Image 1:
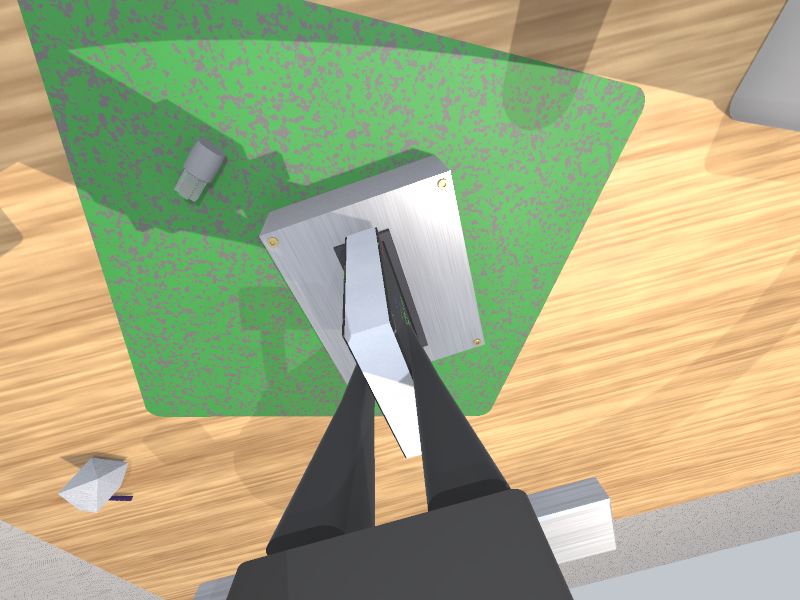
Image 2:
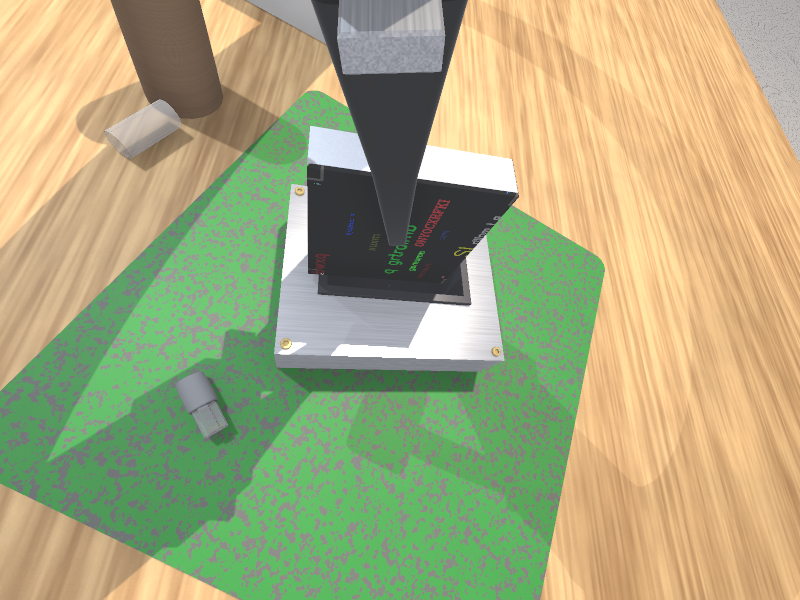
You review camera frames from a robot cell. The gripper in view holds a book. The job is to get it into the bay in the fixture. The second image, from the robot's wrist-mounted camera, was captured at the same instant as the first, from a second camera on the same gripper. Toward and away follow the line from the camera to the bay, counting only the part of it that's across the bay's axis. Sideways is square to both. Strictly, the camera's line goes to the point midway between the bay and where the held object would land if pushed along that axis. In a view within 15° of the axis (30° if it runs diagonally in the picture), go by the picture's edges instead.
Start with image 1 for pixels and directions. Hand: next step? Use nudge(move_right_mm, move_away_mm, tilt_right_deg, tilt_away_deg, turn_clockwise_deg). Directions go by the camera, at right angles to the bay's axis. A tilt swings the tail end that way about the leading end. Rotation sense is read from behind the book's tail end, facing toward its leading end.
nudge(0.4, 14.0, 1, 2, 0)
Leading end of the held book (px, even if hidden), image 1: [383, 289]
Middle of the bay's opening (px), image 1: [386, 303]
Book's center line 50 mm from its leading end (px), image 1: [391, 341]
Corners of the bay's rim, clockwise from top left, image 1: [344, 253], [383, 240], [420, 343], [388, 353]
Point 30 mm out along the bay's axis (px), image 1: [392, 333]
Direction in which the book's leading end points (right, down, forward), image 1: [-0.12, -0.55, 0.83]
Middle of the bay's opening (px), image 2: [398, 273]
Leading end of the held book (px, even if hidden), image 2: [378, 265]
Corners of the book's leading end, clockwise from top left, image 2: [310, 247], [439, 258], [441, 282], [308, 272]
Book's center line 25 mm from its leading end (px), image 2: [386, 244]
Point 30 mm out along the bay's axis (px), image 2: [413, 249]
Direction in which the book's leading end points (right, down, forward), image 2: [-0.23, 0.35, 0.91]
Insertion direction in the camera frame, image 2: [-0.27, 0.37, 0.89]
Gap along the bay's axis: 4.3 mm
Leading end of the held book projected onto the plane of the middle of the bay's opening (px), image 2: [376, 268]
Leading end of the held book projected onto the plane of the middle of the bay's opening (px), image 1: [382, 285]
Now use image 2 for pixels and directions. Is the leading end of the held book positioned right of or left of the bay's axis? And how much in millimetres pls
Left, 13.2 mm
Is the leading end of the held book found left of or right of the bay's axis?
Left
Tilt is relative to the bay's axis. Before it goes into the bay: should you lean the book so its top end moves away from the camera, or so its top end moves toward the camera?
away
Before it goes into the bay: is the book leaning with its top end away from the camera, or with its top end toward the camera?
toward
